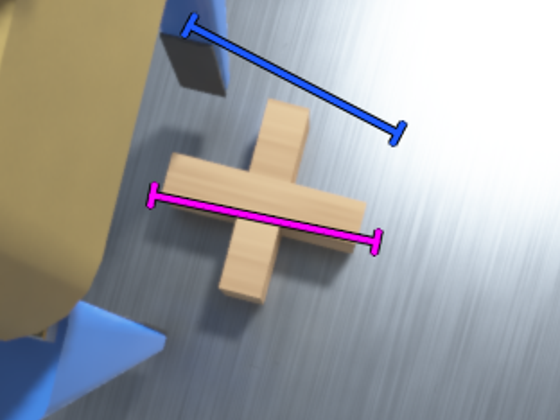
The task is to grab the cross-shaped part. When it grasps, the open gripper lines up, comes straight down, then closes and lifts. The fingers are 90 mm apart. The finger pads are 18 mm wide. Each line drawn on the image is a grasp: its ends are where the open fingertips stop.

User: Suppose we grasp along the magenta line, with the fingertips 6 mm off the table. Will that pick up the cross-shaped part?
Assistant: Yes.
